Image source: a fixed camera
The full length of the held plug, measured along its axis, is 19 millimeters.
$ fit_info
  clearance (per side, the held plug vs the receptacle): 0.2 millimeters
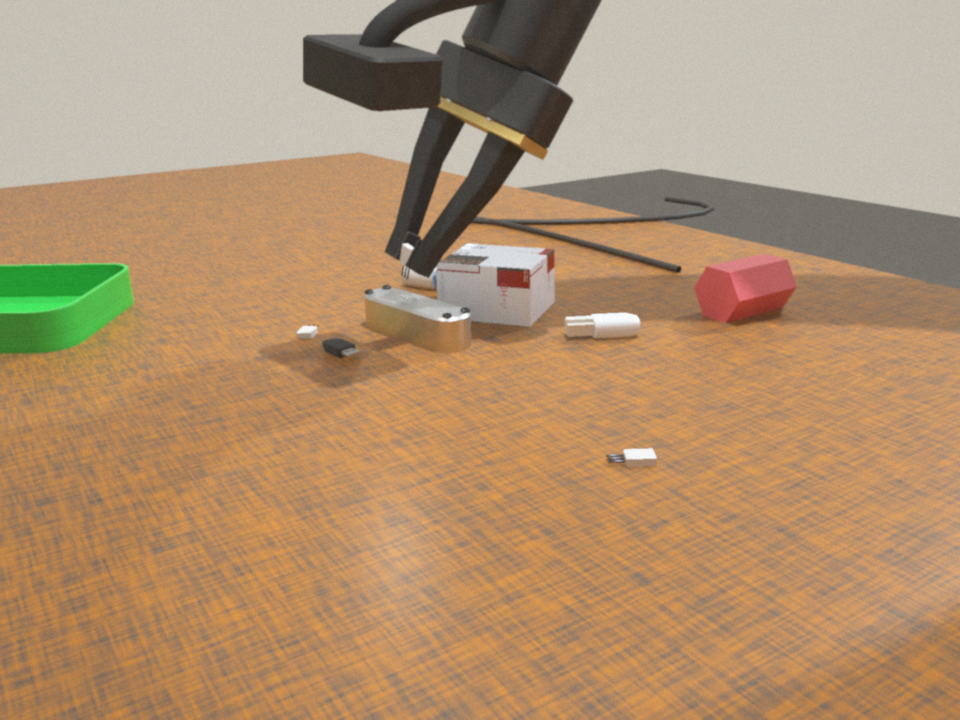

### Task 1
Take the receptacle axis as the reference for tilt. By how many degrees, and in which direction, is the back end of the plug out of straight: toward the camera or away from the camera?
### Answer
9°, toward the camera
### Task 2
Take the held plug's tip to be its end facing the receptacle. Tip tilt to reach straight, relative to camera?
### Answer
9° toward the camera.
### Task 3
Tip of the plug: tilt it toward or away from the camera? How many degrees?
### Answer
Toward, 9°
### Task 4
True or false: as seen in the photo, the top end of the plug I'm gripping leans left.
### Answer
False
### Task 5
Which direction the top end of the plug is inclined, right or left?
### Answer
It is inclined to the right.
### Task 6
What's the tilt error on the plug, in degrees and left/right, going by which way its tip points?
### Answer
11° left
